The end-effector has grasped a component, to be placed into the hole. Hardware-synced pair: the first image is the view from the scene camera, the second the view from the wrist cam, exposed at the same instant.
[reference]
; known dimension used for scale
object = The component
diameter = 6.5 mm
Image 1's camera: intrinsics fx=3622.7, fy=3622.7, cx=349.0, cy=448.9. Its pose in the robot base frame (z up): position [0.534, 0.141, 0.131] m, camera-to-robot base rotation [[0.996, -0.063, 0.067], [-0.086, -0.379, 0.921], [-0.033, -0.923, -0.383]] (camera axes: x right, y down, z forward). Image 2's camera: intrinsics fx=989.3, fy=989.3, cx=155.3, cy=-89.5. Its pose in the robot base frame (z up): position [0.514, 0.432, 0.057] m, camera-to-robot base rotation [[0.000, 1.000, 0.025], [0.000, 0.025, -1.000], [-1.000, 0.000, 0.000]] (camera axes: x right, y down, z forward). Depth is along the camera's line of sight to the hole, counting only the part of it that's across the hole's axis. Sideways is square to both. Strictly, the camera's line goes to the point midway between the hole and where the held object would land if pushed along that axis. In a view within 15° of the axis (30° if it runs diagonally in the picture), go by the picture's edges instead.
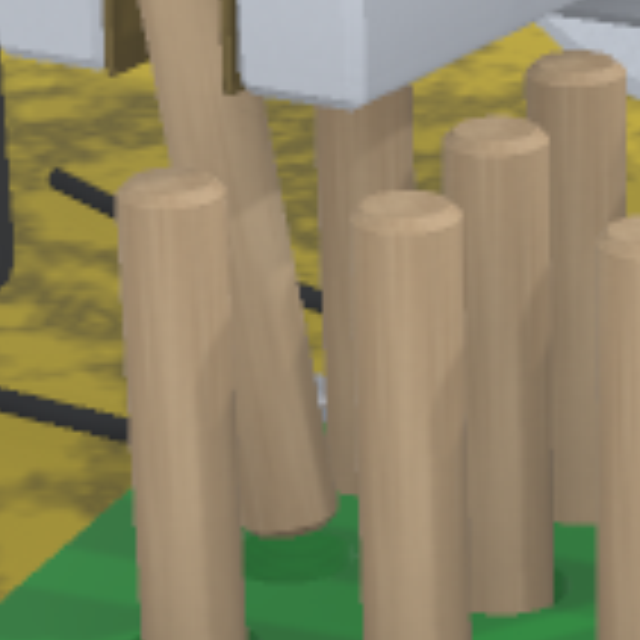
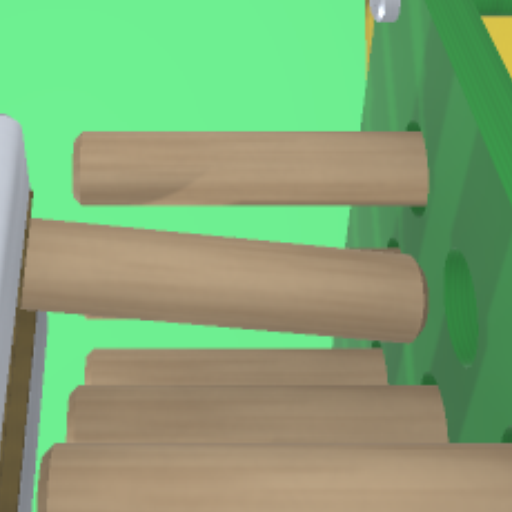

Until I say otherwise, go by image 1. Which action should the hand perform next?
Swing the component's tail end 8° right and 5° closer to the camera, pivoting on its tip. Shift the component 1.6 mm farther from the camera. Then guide it straight in.
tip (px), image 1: (291, 524)
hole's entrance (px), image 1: (289, 556)
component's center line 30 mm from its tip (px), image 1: (206, 74)
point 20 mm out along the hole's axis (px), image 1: (277, 268)
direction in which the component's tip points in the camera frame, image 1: [0.17, 0.94, 0.29]
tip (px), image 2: (415, 299)
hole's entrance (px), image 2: (459, 306)
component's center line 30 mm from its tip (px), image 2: (32, 263)
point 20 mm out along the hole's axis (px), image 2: (198, 306)
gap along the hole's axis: 2.9 mm
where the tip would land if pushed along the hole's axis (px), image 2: (453, 299)
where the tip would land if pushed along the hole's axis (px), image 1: (293, 566)
